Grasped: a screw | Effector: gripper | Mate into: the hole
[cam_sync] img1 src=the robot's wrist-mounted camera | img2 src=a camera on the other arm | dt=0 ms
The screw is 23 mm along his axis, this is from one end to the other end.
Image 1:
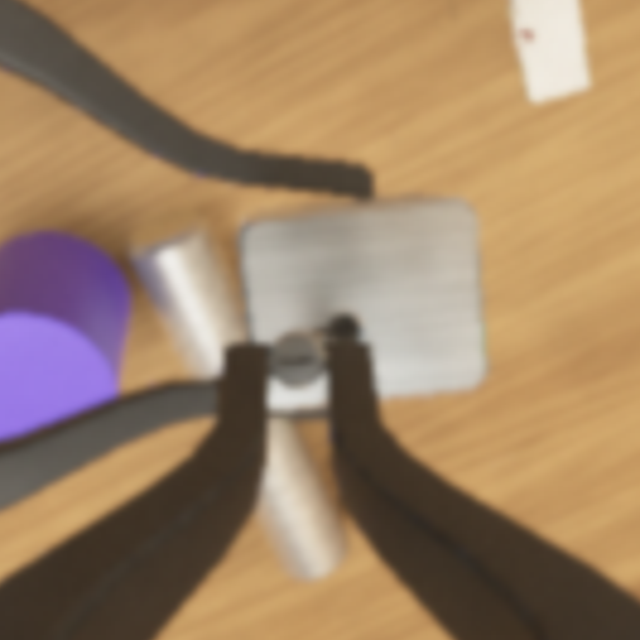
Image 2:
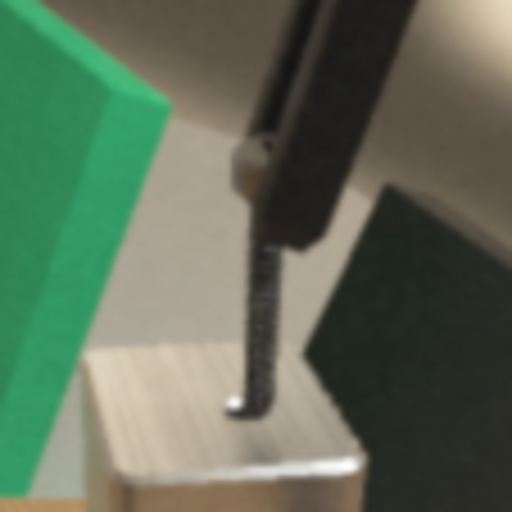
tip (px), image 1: [319, 338]
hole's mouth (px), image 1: [345, 329]
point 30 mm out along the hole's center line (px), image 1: [371, 370]
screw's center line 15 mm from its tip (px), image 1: [305, 352]
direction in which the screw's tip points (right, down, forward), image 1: [0.10, -0.13, 0.99]
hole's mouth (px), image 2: [244, 410]
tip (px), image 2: [258, 407]
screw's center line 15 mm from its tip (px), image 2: [265, 250]
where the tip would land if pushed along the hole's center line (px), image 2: [257, 426]
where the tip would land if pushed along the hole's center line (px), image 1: [318, 336]
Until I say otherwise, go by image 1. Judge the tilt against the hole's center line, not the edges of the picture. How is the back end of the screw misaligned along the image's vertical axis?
Tilted up
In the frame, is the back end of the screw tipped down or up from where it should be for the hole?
up
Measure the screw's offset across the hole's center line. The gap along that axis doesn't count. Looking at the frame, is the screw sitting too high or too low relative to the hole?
Too low
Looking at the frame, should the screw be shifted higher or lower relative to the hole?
Higher
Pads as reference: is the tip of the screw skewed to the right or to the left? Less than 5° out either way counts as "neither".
right
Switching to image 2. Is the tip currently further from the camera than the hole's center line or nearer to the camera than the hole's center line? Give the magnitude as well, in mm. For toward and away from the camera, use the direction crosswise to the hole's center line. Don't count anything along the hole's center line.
3.0 mm nearer
